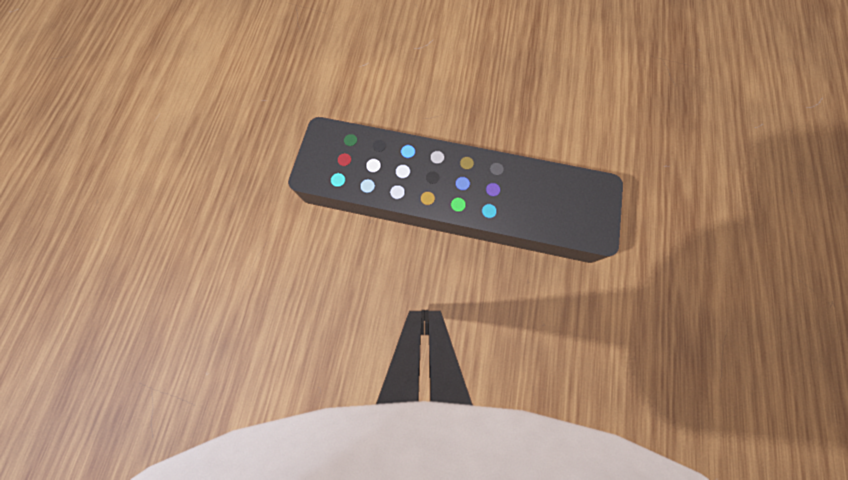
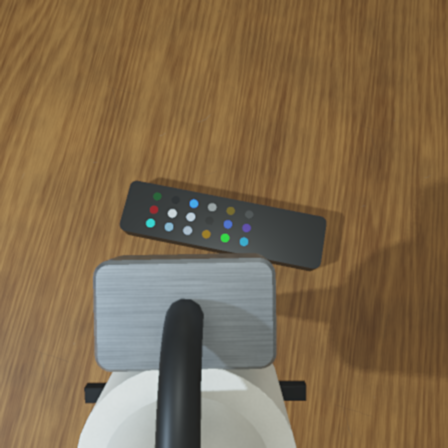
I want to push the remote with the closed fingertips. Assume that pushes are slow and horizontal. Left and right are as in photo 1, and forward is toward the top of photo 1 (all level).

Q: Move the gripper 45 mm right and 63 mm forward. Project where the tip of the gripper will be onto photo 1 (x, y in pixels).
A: [506, 197]

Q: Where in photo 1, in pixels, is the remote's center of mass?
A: [453, 189]

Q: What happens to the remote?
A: It slides, and turns counterclockwise by about 20° (seen from above).
